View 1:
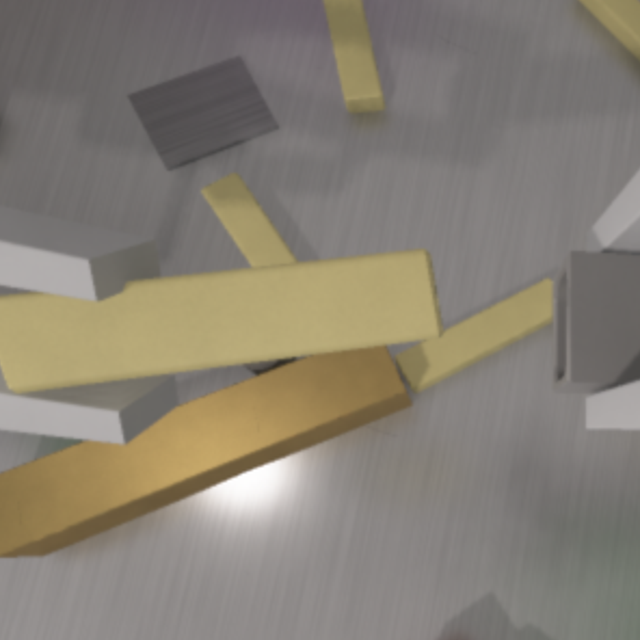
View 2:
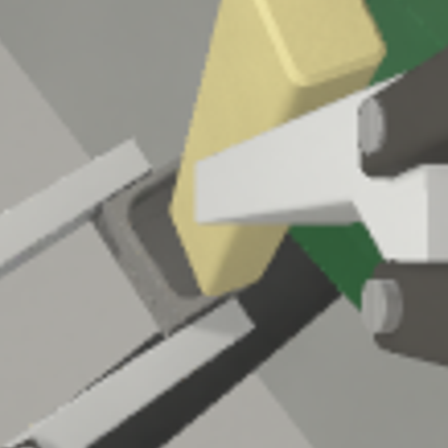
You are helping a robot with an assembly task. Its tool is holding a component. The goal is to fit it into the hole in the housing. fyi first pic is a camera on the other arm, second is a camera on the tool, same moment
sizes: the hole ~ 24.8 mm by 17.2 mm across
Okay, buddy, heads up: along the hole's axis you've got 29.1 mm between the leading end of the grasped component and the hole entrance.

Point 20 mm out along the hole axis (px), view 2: [202, 218]
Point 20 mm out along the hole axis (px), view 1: [476, 322]

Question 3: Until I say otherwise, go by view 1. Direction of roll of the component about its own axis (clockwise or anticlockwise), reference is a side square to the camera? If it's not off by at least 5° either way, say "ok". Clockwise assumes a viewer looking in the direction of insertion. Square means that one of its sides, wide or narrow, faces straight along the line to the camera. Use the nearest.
ok

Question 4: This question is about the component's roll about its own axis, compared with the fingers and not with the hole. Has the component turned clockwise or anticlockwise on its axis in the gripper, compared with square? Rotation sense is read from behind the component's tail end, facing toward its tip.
Anticlockwise
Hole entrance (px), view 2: [187, 234]

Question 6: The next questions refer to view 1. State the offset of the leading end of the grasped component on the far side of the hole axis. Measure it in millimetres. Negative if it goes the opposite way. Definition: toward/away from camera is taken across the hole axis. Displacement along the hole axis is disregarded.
-1
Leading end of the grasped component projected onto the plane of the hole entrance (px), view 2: [192, 263]
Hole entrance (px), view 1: [559, 326]
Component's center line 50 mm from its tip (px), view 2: [257, 133]
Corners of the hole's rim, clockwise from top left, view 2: [121, 206], [189, 163], [253, 262], [185, 305]

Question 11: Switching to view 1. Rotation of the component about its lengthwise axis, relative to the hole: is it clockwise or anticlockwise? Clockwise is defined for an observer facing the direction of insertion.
Clockwise
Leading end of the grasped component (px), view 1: [436, 293]

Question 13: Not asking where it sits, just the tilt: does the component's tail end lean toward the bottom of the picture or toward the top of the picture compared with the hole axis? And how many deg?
Down, 10°

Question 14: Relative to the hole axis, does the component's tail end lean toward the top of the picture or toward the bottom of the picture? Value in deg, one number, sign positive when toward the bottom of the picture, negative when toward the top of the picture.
10
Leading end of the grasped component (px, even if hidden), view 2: [215, 242]
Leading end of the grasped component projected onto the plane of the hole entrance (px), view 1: [561, 300]
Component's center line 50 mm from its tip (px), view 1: [206, 322]
